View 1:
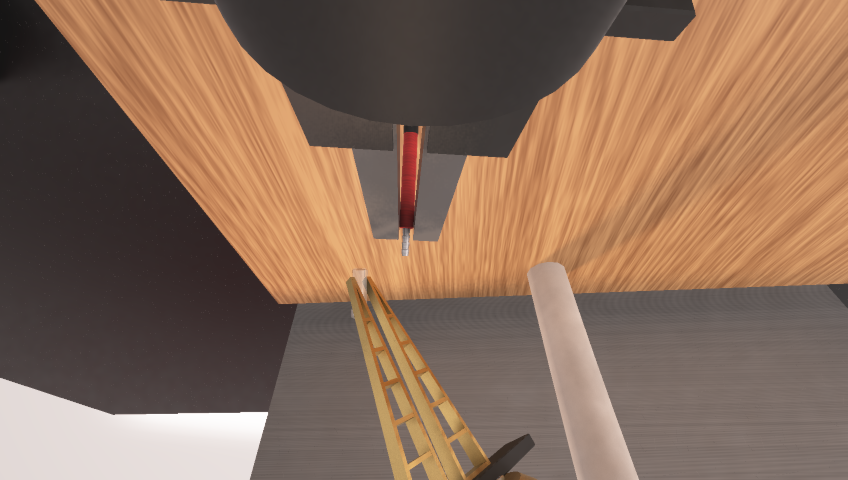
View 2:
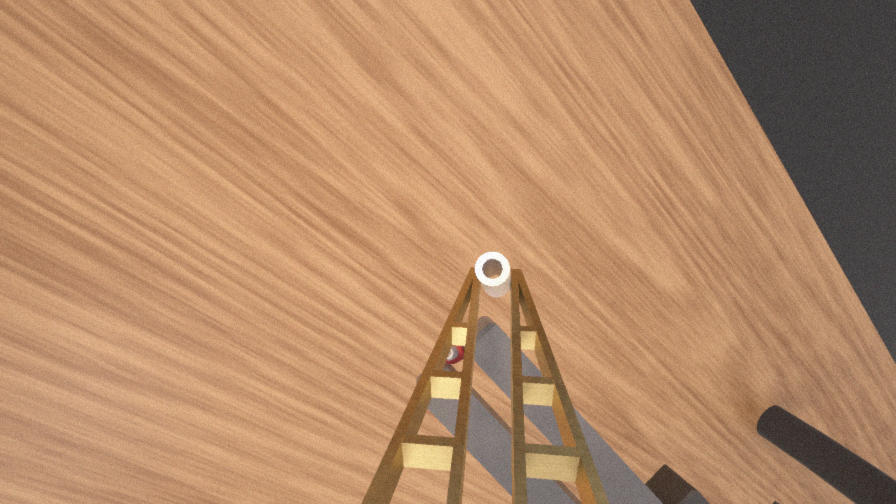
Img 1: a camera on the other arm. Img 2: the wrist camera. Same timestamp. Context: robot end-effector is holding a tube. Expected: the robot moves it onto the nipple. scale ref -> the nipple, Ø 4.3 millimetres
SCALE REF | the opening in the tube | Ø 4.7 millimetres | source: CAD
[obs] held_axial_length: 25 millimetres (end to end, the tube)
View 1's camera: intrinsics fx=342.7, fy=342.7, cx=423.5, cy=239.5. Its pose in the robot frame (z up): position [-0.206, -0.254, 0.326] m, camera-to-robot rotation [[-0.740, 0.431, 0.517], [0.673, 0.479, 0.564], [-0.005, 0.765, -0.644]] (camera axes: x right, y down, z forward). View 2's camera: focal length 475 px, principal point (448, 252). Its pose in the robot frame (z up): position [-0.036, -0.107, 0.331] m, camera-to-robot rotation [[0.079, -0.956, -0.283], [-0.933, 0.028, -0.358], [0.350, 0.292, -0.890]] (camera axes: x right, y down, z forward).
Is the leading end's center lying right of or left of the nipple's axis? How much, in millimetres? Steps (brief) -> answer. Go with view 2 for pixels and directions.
Leading end at (496, 283), nipple at (447, 353)
Gap along the axis ≈ 8.0 mm
Pushed straight on, it lands at (496, 286)
Its miss has a component of 49.6 px right
Scale that way ≈ 3.43 px/mm
Offset = 49.6 / 3.43 = 14.5 mm
So: right, 14.5 mm
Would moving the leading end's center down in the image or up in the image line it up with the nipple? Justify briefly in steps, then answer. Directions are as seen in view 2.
Leading end at (496, 283), nipple at (447, 353)
Gap along the axis ≈ 8.0 mm
Pushed straight on, it lands at (496, 286)
Its miss has a component of 66.2 px up in the image
Scale that way ≈ 3.46 px/mm
Offset = 66.2 / 3.46 = 19.1 mm
So: down
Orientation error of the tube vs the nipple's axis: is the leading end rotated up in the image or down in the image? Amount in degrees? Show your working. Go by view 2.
Leading end at (496, 283)
20 mm back along its center line: (493, 272)
If it were straight, that would be at (497, 272)
The difference has a component of 0.5 px up in the image
At about 4.2 px/mm, that's 0.5 / 4.2 = 0.1 mm
Its back end leans asin(0.1 / 20) = 0° that way
So: 0°
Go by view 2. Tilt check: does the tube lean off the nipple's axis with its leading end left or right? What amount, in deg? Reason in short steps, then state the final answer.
Leading end at (496, 283)
20 mm back along its center line: (493, 272)
If it were straight, that would be at (497, 272)
The difference has a component of 3.8 px left
At about 4.26 px/mm, that's 3.8 / 4.26 = 0.9 mm
Its back end leans asin(0.9 / 20) = 3° that way, so its leading end points right
So: right, 3°
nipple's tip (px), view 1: (405, 256)
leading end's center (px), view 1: (359, 269)
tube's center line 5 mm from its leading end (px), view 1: (359, 278)
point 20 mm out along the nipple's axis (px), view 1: (403, 294)
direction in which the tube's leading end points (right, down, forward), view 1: [0.02, -1.00, -0.01]
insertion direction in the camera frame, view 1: [0.05, -1.00, 0.03]
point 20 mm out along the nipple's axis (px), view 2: (439, 354)
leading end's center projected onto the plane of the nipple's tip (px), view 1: (360, 253)
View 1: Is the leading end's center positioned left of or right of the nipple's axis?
left
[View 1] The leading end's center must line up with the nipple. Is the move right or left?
right
